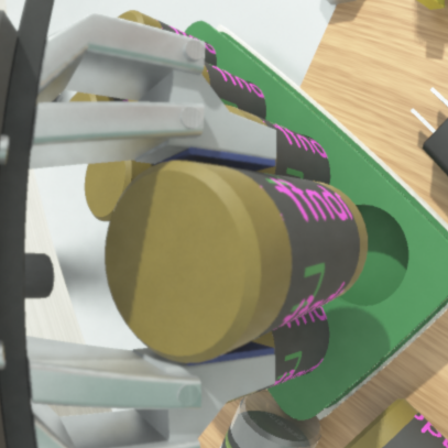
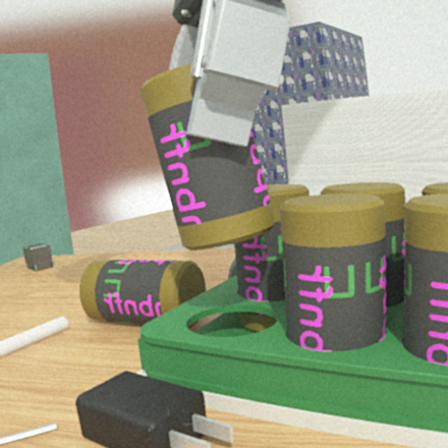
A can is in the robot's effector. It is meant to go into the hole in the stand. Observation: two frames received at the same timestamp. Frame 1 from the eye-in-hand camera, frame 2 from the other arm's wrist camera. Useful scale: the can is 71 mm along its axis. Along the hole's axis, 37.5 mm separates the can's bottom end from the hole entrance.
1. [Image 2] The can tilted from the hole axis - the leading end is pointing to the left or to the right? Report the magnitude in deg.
right, 9°
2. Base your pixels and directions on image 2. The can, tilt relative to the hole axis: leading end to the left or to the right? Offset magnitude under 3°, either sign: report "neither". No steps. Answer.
right
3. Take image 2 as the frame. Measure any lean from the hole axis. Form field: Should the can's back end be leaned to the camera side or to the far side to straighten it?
The back end should be leaned 3° to the camera side.
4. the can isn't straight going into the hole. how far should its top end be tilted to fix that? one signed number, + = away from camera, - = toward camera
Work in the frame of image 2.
-3°
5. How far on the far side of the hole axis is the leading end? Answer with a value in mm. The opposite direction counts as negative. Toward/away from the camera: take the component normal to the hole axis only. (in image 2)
-3.9
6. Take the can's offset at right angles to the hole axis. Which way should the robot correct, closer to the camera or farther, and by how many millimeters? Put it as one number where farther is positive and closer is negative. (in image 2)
+3.9 mm
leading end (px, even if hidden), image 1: x=310, y=242
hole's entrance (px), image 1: x=360, y=255
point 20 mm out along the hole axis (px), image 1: x=337, y=255
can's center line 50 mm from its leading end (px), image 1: x=225, y=255
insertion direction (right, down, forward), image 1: [0.60, 0.06, 0.80]
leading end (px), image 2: x=229, y=238
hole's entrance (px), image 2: x=232, y=319
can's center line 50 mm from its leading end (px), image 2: x=199, y=122
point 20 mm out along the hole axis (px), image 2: x=228, y=276
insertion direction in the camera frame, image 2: [0.11, 0.96, 0.24]
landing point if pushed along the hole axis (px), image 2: x=236, y=322
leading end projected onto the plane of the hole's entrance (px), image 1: x=358, y=244
